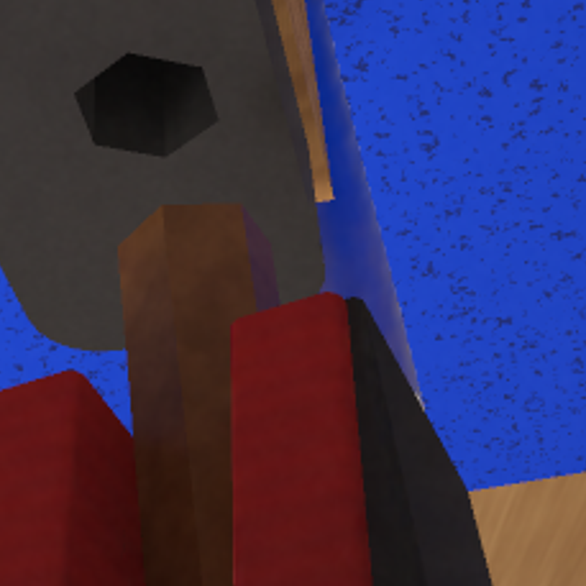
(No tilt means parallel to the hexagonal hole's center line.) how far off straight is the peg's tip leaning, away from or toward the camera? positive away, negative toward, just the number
-5°
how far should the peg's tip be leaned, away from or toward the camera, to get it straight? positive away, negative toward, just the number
+5°
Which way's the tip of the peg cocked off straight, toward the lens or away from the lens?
Toward
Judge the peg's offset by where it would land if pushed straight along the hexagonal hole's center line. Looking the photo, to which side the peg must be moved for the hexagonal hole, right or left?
Left
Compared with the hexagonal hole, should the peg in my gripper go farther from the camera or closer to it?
It should go closer to the camera.
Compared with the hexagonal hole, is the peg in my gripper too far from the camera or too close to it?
It's too far from the camera.
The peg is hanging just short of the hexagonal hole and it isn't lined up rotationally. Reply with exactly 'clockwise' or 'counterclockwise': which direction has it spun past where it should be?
counterclockwise
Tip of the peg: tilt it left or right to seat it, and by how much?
Right by 3°
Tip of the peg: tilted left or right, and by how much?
Left by 3°
